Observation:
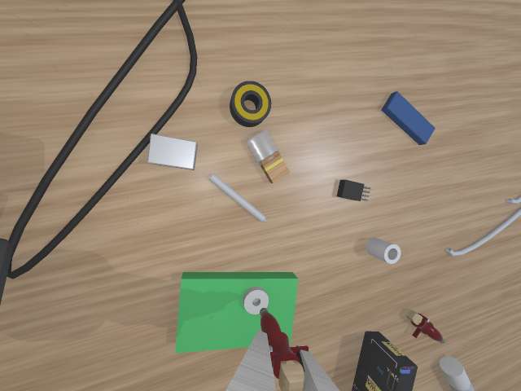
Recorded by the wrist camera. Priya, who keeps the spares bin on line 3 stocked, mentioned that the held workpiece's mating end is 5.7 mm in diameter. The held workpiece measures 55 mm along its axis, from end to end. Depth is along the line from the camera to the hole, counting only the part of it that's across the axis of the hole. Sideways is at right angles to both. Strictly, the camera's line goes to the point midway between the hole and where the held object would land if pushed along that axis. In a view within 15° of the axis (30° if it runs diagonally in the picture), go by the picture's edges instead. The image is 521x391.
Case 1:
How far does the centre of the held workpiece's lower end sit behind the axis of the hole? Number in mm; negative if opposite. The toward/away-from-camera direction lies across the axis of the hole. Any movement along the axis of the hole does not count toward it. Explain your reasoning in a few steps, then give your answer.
Leading end at [263, 311], hole at [256, 302]
Gap along the axis ≈ 17.4 mm
Pushed straight in, it lands at [257, 297]
Its miss has a component of 4.1 px toward the viewer
Scale that way ≈ 1.23 px/mm
Offset = 4.1 / 1.23 = 3.3 mm
Answer: -3.3

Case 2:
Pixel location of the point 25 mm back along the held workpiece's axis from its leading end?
[274, 337]

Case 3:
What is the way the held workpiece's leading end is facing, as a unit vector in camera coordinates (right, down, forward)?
[-0.23, -0.09, 0.97]

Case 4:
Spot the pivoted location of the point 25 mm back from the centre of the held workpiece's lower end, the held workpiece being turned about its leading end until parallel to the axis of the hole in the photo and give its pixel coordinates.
[274, 337]

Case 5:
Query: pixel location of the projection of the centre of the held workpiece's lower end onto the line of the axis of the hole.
[262, 316]
